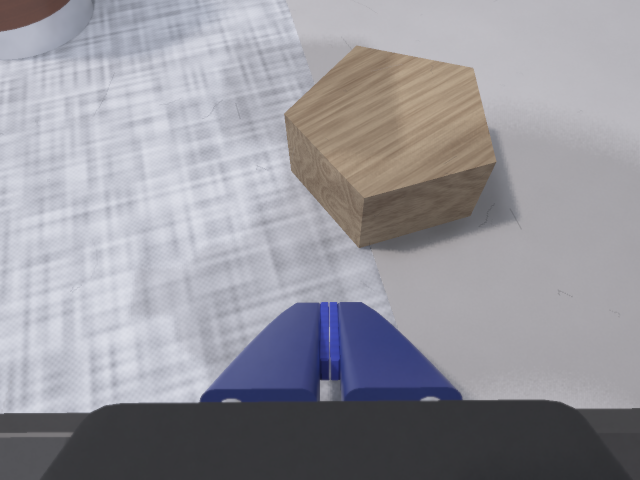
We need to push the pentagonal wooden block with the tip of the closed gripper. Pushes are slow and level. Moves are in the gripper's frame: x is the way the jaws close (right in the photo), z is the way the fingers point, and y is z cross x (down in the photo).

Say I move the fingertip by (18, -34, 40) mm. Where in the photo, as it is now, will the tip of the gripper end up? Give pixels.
(378, 170)

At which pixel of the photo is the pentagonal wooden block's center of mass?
(389, 143)

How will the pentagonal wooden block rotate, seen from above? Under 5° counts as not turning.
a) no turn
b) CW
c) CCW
a

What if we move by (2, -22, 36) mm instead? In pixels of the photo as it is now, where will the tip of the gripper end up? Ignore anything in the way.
(332, 206)

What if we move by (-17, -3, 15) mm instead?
(275, 281)

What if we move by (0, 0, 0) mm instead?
(329, 310)
